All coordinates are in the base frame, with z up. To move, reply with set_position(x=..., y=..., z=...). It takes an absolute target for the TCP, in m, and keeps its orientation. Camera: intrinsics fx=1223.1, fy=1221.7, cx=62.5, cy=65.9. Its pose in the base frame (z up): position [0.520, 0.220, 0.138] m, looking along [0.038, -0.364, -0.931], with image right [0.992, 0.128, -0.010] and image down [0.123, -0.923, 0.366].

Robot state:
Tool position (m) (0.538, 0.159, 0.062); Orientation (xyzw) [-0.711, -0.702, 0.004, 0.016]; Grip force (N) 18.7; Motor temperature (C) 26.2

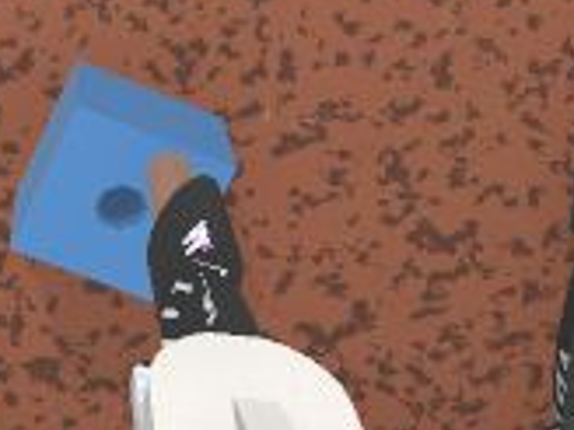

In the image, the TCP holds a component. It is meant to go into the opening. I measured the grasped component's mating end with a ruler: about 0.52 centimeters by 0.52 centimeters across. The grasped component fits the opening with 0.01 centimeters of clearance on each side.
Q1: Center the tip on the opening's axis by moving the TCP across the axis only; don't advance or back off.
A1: set_position(x=0.534, y=0.153, z=0.062)

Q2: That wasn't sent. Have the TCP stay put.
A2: set_position(x=0.538, y=0.159, z=0.062)
